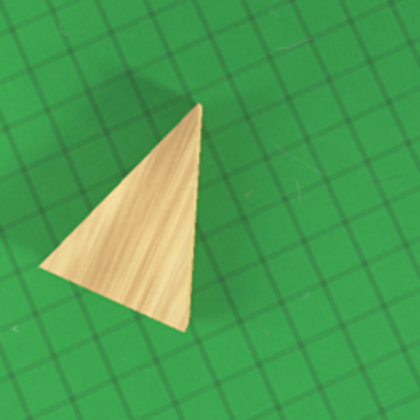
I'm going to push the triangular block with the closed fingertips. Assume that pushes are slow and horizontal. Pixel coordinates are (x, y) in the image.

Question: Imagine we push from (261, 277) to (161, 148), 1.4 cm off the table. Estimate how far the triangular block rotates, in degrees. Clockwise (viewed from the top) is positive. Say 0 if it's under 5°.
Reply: -26
